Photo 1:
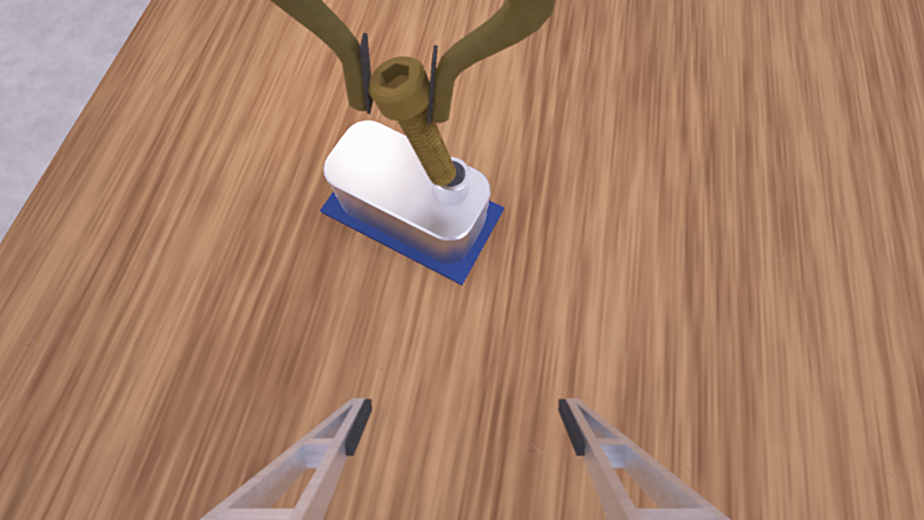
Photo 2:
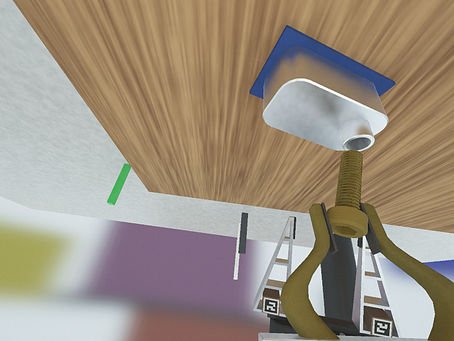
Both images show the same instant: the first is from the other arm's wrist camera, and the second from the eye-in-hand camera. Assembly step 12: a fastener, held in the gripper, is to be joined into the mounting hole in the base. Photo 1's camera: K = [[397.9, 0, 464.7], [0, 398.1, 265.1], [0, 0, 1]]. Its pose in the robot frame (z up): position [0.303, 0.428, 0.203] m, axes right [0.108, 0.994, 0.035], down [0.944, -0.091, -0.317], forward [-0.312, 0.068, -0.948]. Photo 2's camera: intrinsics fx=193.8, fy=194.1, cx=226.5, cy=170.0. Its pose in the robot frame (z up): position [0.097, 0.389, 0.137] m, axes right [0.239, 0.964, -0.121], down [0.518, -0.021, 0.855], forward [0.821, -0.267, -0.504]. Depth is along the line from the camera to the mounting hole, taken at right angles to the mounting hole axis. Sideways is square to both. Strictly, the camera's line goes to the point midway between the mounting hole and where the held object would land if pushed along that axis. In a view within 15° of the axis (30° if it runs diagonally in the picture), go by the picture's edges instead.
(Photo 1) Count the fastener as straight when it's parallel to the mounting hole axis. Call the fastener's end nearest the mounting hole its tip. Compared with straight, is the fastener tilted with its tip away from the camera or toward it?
It's tilted with its tip toward the camera.
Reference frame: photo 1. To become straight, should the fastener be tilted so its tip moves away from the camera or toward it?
It should be tilted so its tip moves away from the camera.
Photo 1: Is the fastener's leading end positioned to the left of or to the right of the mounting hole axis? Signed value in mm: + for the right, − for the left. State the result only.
-3
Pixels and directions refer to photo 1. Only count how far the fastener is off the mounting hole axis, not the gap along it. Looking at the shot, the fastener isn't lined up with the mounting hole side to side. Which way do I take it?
Right
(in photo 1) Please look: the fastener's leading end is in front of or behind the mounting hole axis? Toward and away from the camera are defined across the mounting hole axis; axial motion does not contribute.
in front
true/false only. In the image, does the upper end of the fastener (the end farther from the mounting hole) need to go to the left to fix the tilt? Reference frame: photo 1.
false
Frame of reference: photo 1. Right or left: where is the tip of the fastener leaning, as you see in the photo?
right
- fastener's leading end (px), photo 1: (442, 174)
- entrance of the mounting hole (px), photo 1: (450, 173)
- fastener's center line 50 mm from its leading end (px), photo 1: (396, 80)
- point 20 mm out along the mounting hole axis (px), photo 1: (450, 145)
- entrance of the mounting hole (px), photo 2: (358, 144)
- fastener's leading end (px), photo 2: (351, 155)
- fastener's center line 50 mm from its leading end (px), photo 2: (345, 227)
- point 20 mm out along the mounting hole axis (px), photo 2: (365, 171)
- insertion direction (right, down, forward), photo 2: [0.12, -0.85, 0.50]
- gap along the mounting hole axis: 6 mm
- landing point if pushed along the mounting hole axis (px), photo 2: (350, 148)
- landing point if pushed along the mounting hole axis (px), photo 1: (443, 182)
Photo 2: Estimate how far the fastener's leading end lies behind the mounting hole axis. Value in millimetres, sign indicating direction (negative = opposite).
2
